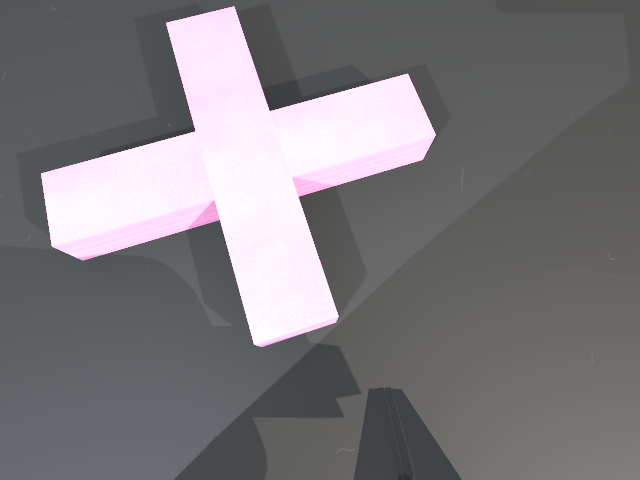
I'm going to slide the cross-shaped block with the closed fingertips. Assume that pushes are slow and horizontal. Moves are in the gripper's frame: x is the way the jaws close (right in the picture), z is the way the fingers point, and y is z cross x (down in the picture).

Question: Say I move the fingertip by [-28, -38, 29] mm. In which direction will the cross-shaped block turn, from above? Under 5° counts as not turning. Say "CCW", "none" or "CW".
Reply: none

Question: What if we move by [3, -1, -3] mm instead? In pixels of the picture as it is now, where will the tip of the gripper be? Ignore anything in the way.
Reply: [395, 407]

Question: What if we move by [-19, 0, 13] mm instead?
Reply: [325, 375]
